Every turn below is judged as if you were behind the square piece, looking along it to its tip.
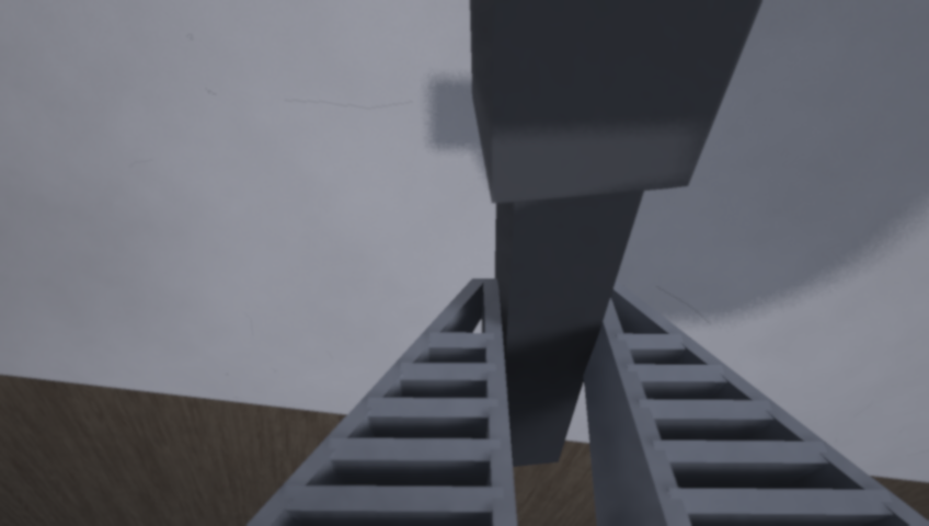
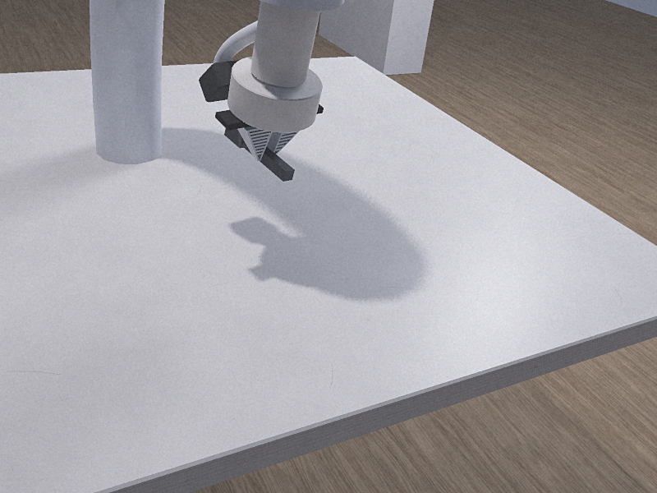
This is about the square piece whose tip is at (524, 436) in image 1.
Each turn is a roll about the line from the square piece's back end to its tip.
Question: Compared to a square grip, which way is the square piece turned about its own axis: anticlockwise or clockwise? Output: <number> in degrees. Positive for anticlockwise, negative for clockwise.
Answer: 5
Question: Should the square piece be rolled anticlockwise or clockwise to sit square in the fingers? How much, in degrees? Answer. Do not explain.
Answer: 5° clockwise
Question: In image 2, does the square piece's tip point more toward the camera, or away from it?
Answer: Toward
